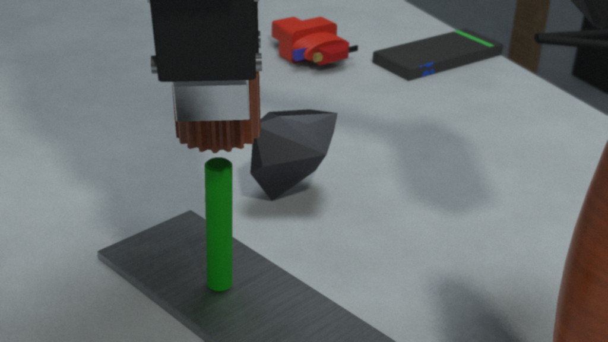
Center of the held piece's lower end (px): [218, 132]
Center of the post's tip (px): [218, 162]
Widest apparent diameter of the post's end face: 23 px
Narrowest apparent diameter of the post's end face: 11 px
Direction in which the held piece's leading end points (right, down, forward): [-0.01, 0.86, 0.51]
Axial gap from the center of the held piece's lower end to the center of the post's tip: 11 mm
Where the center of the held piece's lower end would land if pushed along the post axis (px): [218, 164]

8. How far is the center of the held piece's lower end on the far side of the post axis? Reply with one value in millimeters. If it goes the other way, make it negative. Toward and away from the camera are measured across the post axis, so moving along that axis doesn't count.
-1

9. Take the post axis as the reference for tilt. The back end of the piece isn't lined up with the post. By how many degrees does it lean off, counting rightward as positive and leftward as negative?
-2°

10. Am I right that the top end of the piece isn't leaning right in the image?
Yes

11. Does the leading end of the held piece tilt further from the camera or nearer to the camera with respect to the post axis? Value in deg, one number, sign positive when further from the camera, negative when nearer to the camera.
1
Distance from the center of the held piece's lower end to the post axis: 1 mm
